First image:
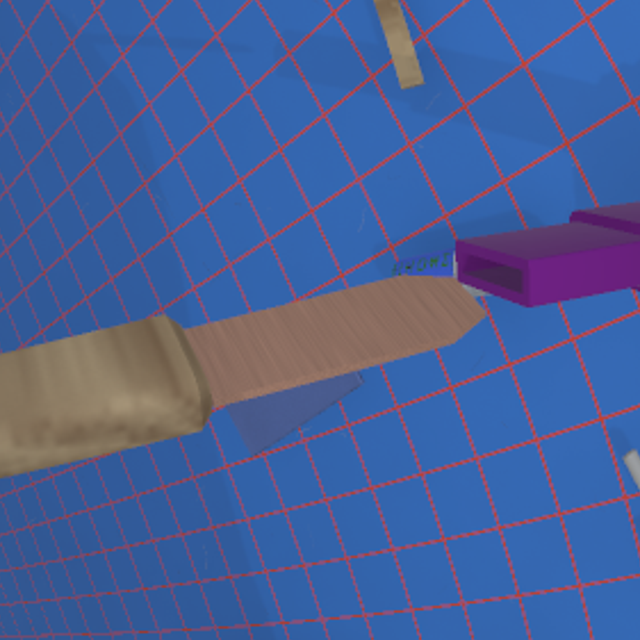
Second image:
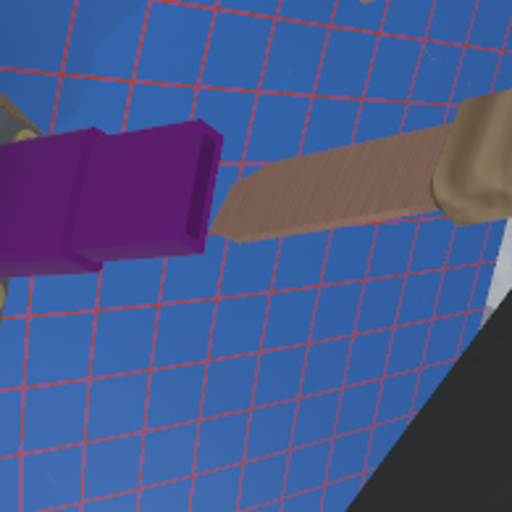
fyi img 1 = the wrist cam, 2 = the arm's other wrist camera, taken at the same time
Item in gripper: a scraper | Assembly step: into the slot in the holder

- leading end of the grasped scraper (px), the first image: (469, 296)
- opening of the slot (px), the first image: (490, 271)
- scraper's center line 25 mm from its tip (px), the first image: (329, 333)
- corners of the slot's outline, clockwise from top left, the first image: (460, 251), (522, 270), (522, 294), (461, 272)
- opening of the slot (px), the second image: (200, 185)
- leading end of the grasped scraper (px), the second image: (222, 207)
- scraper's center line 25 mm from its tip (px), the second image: (336, 186)
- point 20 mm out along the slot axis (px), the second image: (289, 173)
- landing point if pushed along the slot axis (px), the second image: (188, 211)
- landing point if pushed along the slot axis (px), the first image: (509, 289)

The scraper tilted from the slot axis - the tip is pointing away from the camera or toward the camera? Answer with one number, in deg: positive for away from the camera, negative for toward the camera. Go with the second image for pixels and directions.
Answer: 4

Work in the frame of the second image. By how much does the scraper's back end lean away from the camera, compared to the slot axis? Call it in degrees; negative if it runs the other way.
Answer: -4

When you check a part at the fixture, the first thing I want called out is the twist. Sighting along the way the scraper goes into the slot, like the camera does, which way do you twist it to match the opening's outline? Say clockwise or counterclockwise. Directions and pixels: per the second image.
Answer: counterclockwise

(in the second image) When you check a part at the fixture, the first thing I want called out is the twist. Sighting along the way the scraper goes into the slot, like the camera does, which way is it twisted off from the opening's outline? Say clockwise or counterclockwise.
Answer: clockwise

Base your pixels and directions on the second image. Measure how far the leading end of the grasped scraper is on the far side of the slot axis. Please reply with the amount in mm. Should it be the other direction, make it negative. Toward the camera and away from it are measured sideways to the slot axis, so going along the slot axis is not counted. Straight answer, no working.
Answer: -4

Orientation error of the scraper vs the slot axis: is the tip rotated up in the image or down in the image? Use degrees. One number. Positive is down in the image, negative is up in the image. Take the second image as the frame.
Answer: 3

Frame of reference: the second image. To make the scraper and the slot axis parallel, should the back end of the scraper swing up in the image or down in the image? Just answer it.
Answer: down

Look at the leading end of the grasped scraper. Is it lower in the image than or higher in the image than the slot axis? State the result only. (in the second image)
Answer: lower

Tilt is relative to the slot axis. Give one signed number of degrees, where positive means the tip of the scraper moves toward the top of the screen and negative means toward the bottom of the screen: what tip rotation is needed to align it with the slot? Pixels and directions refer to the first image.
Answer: -4

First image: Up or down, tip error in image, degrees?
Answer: Up 4°
